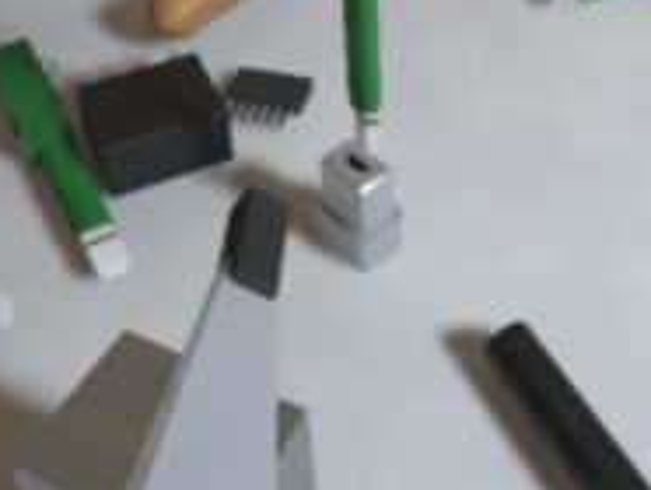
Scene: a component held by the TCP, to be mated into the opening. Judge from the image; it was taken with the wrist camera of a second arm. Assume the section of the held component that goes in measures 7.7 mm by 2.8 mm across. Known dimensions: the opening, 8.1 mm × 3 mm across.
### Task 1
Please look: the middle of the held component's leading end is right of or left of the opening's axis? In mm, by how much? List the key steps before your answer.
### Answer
Tip at (367, 146), opening at (356, 163)
Gap along the axis ≈ 9.9 mm
Pushed straight in, it lands at (368, 178)
Its miss has a component of 11.5 px right
Scale that way ≈ 4.35 px/mm
Offset = 11.5 / 4.35 = 2.6 mm
Answer: 2.6 mm right
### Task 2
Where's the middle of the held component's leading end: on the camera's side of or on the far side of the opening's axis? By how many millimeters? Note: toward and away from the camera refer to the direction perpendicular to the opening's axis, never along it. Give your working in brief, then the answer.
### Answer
Tip at (367, 146), opening at (356, 163)
Gap along the axis ≈ 9.9 mm
Pushed straight in, it lands at (368, 178)
Its miss has a component of 15.2 px towards the camera
Scale that way ≈ 3.08 px/mm
Offset = 15.2 / 3.08 = 4.9 mm
Answer: 4.9 mm to the camera's side
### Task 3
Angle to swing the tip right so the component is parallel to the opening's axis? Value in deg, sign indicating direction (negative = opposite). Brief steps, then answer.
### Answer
Tip at (367, 146)
30 mm back along its center line: (362, 40)
If it were straight, that would be at (362, 40)
The difference has a component of 0.5 px left
At about 4.83 px/mm, that's 0.5 / 4.83 = 0.1 mm
Its tail end leans asin(0.1 / 30) = 0° that way
Answer: 0
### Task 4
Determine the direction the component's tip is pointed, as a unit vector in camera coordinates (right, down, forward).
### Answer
[0.00, 0.81, 0.59]
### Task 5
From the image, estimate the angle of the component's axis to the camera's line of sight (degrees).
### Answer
47
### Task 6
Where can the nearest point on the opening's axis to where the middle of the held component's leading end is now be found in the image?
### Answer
(354, 131)
